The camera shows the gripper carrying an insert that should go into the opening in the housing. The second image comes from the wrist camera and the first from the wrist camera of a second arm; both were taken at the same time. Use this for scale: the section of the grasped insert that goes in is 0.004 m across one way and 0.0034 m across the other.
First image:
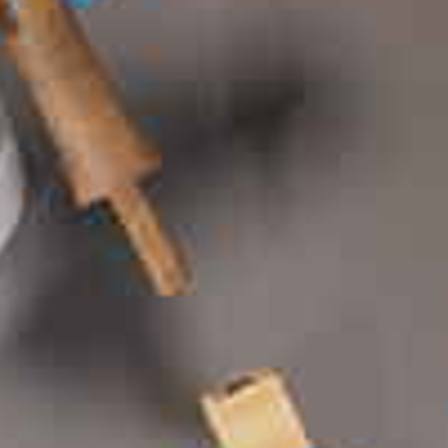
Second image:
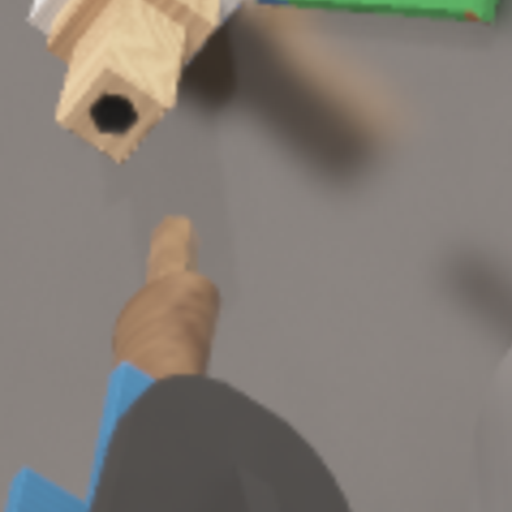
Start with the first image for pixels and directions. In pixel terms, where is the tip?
(177, 287)
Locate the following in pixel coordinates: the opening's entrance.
(237, 385)
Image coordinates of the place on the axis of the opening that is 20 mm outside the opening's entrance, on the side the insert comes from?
(161, 225)
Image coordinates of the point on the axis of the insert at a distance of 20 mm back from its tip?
(94, 132)
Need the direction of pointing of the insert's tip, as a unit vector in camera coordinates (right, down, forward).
[0.43, 0.87, 0.24]
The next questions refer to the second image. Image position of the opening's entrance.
(113, 114)
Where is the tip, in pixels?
(176, 233)
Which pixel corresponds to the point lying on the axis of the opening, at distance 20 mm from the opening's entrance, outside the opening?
(86, 239)
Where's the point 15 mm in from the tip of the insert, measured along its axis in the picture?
(165, 333)
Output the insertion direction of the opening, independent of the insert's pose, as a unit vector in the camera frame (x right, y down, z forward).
[0.11, -0.60, 0.79]
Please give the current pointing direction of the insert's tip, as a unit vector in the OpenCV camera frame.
[0.08, -0.57, 0.81]
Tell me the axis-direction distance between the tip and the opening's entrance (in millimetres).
11.7 mm
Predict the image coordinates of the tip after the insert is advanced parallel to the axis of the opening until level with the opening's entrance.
(187, 162)
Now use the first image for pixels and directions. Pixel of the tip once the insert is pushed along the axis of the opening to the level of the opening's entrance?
(220, 377)
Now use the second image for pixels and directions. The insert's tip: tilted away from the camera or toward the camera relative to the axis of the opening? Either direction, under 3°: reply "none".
none
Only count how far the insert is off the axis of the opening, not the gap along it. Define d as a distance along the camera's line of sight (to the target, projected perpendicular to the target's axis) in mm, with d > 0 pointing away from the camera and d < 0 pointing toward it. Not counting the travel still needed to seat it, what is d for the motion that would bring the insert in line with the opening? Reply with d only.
-3.4
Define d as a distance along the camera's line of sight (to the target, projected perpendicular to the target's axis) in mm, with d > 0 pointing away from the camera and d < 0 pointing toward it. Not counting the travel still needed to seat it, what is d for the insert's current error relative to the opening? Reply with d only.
3.4
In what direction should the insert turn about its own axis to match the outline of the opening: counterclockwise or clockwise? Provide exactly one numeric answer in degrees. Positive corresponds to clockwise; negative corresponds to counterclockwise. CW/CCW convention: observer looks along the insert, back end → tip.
0
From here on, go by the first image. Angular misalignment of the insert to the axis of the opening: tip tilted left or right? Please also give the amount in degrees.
right, 2°
